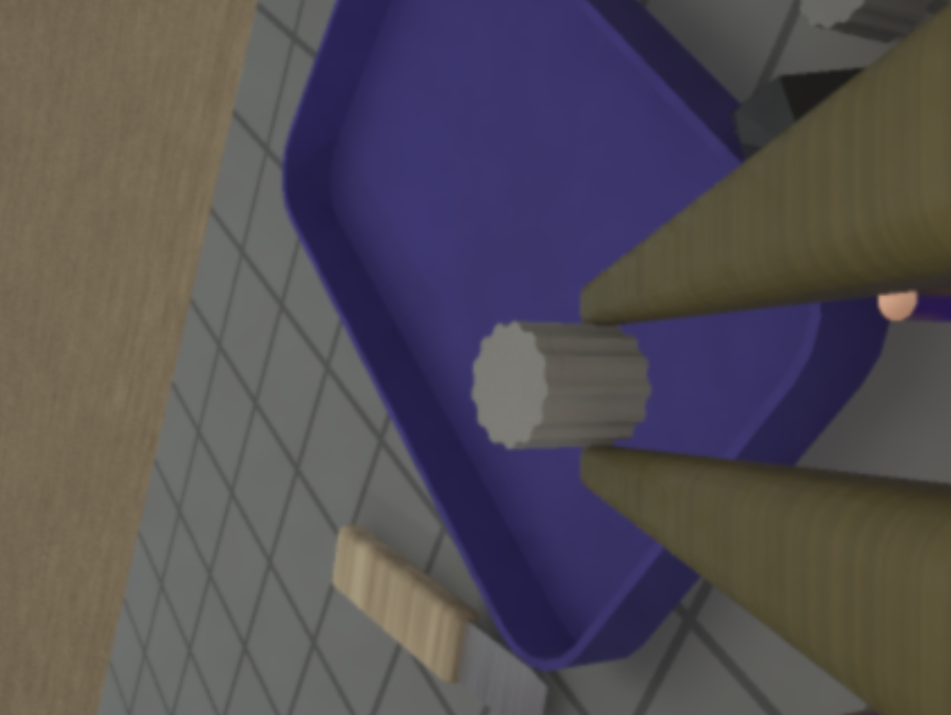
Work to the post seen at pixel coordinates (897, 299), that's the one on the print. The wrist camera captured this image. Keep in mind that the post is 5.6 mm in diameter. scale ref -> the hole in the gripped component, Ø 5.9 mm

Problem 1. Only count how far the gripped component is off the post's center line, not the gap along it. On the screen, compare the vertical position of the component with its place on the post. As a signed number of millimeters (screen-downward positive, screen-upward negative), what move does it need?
-13 mm

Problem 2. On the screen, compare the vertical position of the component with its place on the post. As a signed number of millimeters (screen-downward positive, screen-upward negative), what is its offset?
+13 mm

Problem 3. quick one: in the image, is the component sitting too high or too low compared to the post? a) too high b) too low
b

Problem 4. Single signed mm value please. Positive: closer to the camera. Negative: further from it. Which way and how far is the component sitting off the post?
-25

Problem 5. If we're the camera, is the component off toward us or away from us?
away from us

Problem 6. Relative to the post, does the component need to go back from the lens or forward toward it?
Forward toward the lens, 25 mm.
